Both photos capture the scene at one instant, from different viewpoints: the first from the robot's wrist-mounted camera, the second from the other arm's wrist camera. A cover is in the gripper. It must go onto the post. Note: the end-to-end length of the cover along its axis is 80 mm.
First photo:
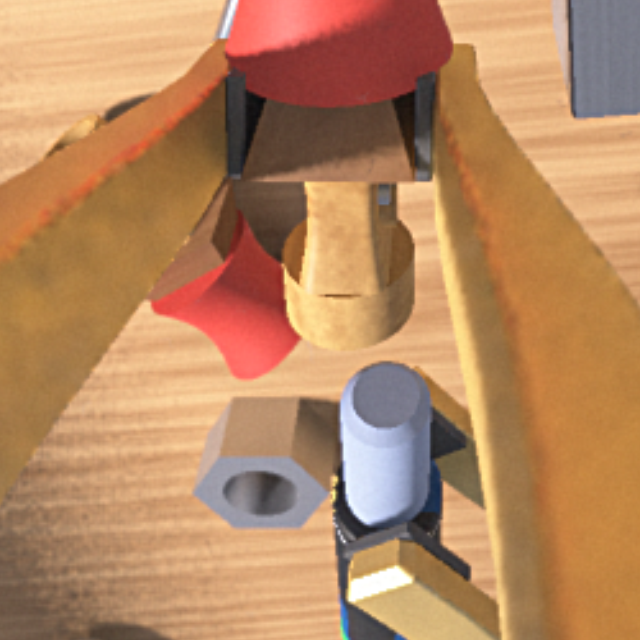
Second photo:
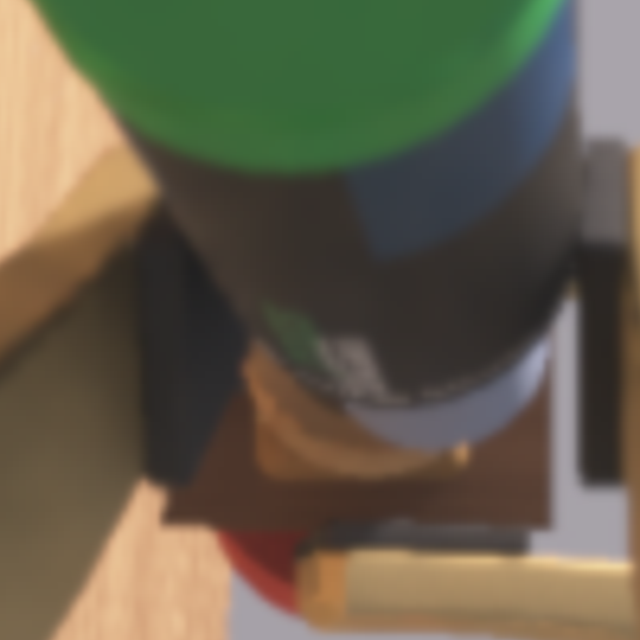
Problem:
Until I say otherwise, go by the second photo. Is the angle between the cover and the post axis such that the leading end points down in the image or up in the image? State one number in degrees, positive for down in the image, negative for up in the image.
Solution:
1
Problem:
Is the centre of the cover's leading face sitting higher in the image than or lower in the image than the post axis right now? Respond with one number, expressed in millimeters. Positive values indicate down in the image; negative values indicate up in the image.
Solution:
-5.9
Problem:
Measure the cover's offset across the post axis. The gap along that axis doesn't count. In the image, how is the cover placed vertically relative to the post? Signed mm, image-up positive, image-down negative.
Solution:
+5.9 mm
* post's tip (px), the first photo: (385, 395)
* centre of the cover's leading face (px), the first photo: (351, 300)
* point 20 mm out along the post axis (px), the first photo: (384, 319)
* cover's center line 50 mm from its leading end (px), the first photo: (339, 34)
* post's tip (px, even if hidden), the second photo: (438, 344)
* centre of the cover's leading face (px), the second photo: (378, 317)
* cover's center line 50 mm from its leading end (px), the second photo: (360, 428)
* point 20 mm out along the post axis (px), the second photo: (456, 401)
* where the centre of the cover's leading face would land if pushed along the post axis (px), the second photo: (356, 262)
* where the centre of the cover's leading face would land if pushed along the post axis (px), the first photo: (354, 362)
